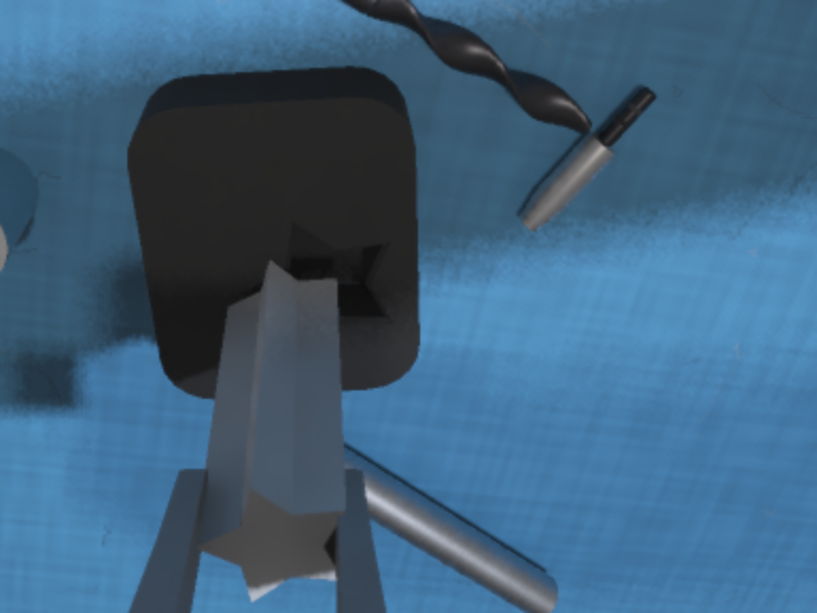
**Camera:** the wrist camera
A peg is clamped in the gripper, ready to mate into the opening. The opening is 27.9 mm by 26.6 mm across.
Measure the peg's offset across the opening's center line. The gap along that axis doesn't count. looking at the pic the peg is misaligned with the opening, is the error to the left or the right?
to the left

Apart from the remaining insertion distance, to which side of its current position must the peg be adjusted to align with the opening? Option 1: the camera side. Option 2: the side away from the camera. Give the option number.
1

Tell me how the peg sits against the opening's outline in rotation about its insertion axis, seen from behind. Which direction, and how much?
Clockwise, 5 degrees

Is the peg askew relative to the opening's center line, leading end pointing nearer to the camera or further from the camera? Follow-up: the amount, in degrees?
0 deg
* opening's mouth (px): [324, 288]
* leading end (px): [287, 307]
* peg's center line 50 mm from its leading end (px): [279, 508]
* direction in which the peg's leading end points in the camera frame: [-0.05, -0.41, 0.91]
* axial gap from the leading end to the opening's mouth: 1 mm
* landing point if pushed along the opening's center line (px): [287, 304]
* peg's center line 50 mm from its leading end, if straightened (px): [279, 508]
